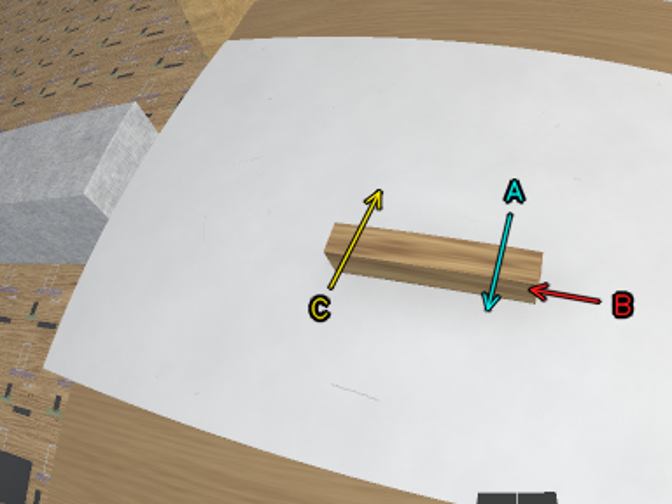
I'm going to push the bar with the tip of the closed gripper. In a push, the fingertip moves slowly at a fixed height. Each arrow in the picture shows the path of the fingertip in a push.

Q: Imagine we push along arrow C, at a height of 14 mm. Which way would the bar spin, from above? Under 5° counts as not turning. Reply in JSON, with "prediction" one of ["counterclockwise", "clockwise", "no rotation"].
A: {"prediction": "clockwise"}
